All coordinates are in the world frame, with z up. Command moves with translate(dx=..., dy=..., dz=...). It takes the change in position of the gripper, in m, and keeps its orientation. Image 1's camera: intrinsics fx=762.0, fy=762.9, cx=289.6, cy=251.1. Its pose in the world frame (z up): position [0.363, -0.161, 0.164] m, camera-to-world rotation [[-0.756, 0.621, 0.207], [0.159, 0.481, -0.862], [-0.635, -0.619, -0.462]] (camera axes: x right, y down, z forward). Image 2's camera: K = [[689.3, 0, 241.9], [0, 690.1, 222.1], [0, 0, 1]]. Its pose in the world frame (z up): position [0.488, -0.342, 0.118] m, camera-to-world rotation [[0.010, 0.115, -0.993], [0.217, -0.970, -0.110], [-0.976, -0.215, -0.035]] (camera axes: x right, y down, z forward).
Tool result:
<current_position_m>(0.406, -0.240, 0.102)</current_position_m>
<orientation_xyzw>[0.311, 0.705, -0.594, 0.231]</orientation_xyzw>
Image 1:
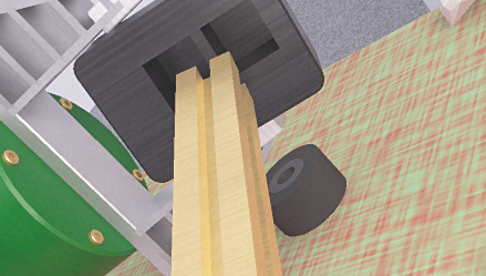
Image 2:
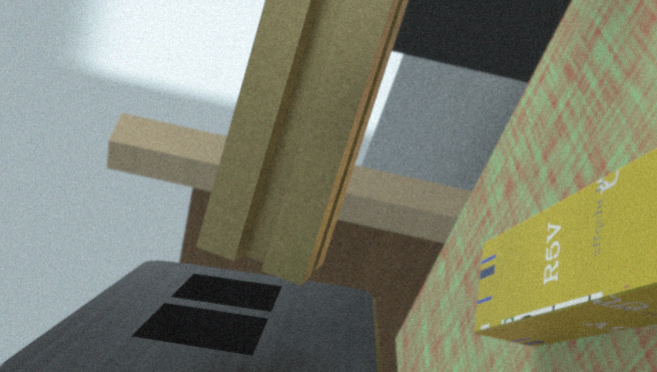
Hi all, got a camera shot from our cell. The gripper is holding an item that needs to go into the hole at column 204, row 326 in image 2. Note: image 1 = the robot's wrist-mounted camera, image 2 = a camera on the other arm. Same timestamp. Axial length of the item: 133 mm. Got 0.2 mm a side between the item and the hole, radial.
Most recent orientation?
[0.311, 0.705, -0.594, 0.231]

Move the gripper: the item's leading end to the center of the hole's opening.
translate(dx=0.006, dy=-0.010, dz=0.006)

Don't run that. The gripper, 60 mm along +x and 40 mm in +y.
translate(dx=0.060, dy=0.040, dz=0.000)
